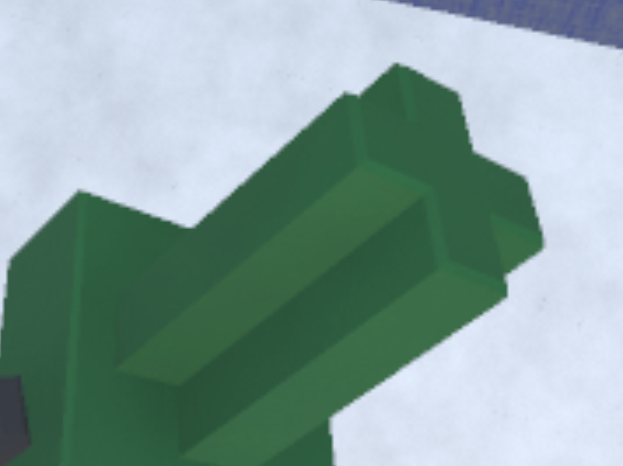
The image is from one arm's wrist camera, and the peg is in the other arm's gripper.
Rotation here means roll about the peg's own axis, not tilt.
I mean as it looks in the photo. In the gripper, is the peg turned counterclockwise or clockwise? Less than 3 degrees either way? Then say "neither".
Clockwise
